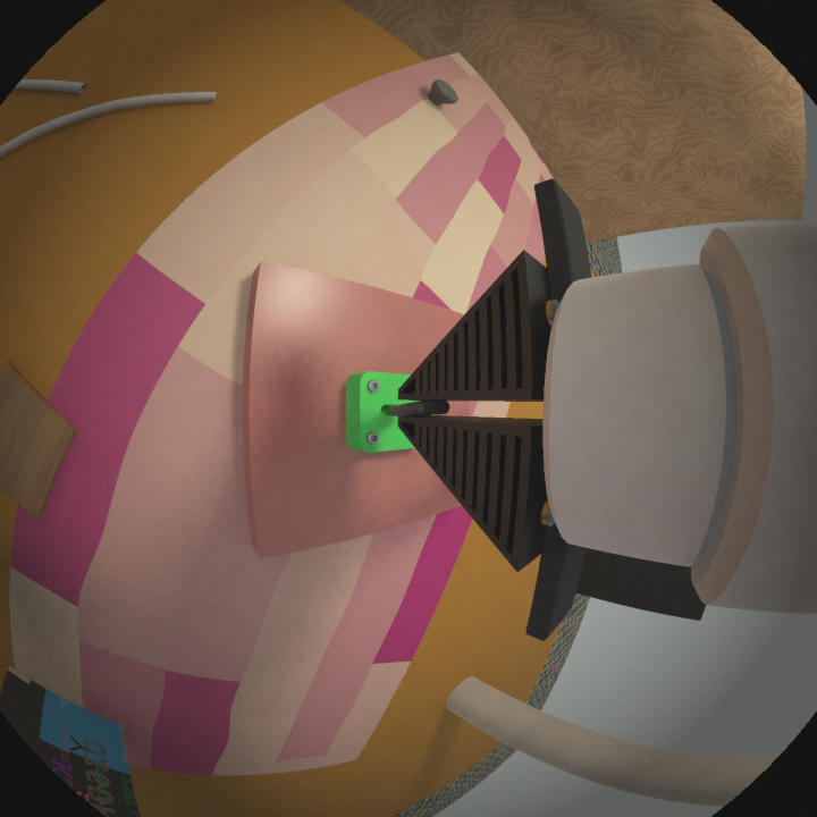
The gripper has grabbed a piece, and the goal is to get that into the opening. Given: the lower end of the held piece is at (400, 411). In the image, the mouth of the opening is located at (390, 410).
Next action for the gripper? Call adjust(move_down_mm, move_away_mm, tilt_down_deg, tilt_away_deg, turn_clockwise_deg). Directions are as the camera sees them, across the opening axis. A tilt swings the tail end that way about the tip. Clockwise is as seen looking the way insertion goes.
adjust(-0.1, -0.1, 3, 21, 0)
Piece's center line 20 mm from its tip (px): (420, 408)
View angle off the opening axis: 38°
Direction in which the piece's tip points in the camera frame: [-0.35, 0.04, 0.94]
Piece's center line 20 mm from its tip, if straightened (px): (438, 412)
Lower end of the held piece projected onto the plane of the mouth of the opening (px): (390, 410)
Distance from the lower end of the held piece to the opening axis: 0 mm
